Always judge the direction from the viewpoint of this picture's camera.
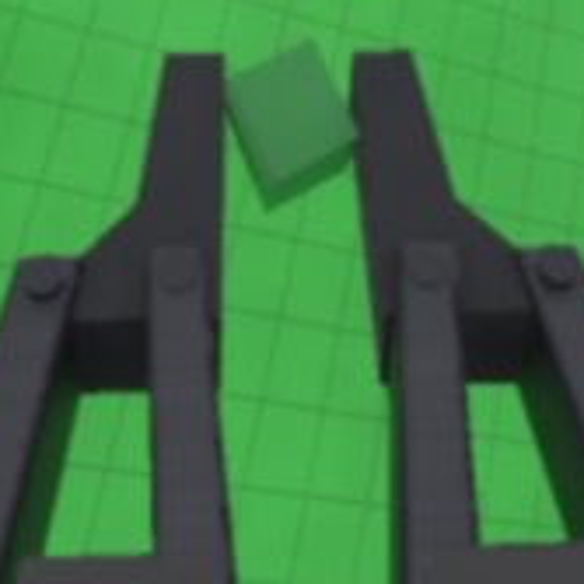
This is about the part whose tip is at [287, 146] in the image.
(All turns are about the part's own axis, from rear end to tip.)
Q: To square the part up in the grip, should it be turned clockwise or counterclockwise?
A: clockwise
